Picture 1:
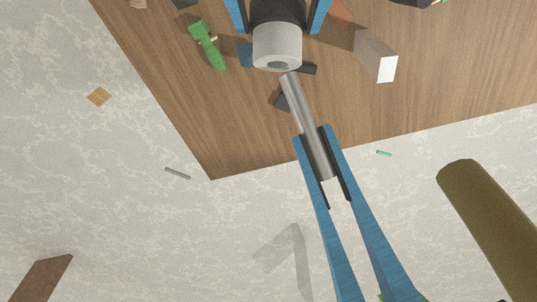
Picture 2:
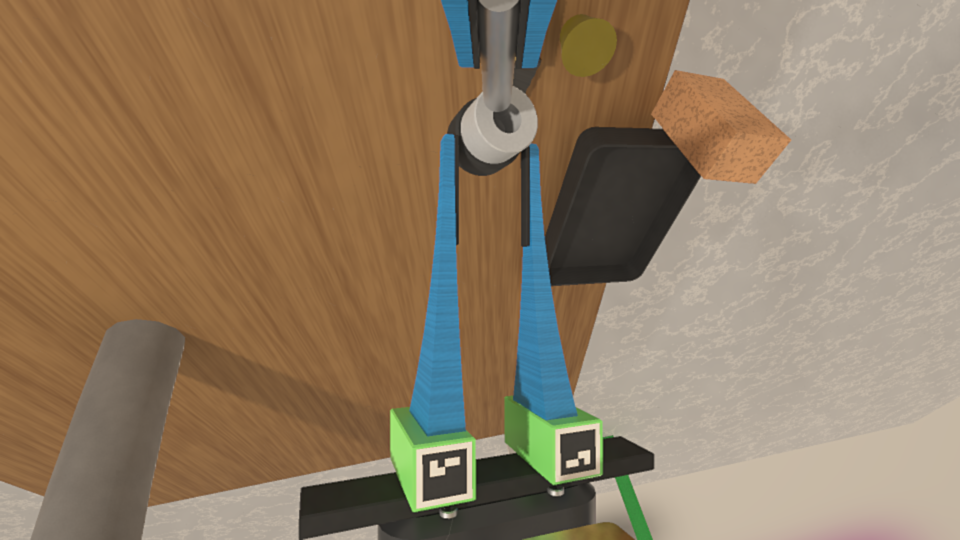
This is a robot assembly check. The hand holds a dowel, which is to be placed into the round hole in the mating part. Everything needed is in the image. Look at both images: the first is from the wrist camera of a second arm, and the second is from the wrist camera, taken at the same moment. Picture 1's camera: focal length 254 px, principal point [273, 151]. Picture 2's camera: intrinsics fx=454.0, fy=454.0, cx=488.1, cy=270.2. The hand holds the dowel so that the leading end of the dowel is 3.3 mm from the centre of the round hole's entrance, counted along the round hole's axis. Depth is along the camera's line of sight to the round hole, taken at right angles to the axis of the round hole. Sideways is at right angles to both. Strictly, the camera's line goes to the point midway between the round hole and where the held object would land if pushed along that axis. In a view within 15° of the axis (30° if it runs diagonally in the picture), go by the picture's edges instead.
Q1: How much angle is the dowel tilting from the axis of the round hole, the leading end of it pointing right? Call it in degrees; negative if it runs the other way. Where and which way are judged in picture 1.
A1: -22

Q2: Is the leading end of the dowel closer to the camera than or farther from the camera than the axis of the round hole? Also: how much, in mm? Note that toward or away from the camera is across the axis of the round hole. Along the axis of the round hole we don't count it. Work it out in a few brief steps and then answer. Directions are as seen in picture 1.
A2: Picture 1: leading end at [287, 75], round hole at [277, 64]
Picture 2: leading end at [497, 97], round hole at [507, 117]
Let g be the gap along the axis, d the offset away from picture 1's camera, and s the offset to the right in picture 1
s ≈ 4.3 mm
In picture 1 it looks 4.4 mm out along the axis: 0.95 g + 0.31 d - 0.01 s = 4.4
In picture 2 it looks -5.8 mm across the axis (down is positive): -0.75 d - 0.66 s = -5.8
Solving: g = 3.4 mm, d = 3.9 mm
Final answer: farther, 3.9 mm
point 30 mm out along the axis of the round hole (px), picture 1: [276, 138]
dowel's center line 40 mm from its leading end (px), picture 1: [321, 164]
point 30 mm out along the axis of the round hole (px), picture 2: [560, 71]
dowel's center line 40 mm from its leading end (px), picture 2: [498, 11]
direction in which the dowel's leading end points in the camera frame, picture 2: [0.01, 0.03, 1.00]
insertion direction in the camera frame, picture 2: [-0.36, 0.04, 0.93]
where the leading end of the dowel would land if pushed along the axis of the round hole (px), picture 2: [492, 102]
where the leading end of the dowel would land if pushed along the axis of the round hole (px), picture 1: [287, 67]
